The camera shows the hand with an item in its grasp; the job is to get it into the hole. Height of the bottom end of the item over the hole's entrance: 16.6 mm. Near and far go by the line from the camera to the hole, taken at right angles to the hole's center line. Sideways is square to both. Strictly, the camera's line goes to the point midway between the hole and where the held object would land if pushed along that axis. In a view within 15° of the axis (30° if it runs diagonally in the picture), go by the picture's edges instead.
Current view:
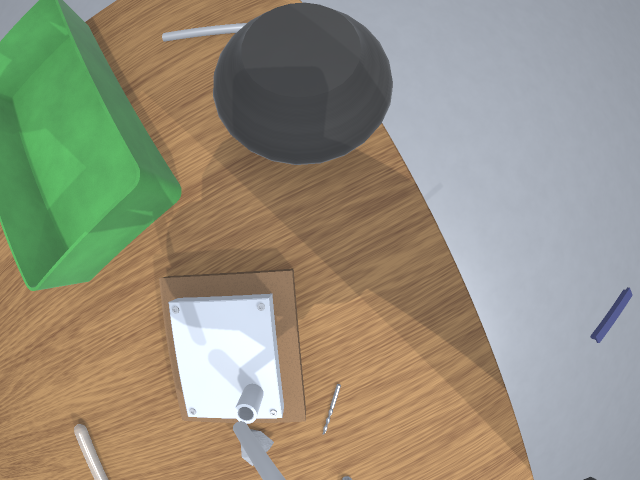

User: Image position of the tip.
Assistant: (240, 427)
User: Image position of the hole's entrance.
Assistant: (245, 414)
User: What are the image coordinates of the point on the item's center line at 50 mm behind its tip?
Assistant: (273, 478)
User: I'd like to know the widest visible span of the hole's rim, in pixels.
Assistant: 16 px
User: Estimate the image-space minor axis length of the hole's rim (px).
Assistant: 13 px
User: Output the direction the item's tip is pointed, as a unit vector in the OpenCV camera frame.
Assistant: [-0.48, 0.02, 0.87]
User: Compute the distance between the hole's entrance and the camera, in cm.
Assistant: 21.2 cm
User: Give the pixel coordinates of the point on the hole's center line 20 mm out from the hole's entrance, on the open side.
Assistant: (238, 430)
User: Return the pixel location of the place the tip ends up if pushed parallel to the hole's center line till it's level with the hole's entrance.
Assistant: (245, 413)
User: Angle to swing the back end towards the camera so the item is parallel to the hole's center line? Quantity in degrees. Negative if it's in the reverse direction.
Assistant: -11.4
